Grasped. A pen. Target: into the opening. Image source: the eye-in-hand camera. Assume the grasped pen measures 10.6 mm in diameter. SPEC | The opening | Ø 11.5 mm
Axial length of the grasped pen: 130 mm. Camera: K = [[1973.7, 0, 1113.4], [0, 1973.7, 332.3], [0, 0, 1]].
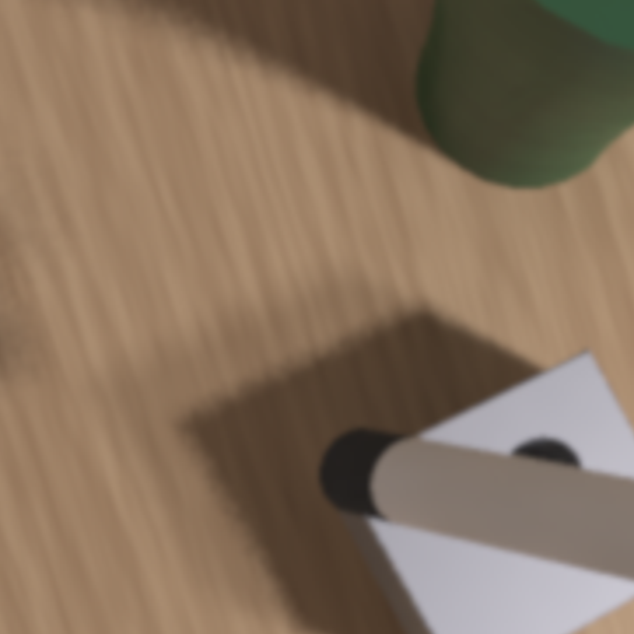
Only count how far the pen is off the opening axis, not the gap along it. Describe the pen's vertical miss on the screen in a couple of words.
Too far down
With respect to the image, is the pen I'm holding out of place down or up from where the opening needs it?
down
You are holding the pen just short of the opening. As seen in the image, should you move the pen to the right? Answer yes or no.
Yes
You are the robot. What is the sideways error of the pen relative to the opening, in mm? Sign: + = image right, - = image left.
-28.3 mm
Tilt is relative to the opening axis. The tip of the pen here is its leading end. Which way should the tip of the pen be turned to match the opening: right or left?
Right
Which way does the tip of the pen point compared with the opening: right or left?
Left
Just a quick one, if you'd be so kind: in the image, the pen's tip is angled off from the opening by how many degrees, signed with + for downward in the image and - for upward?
-9.6°
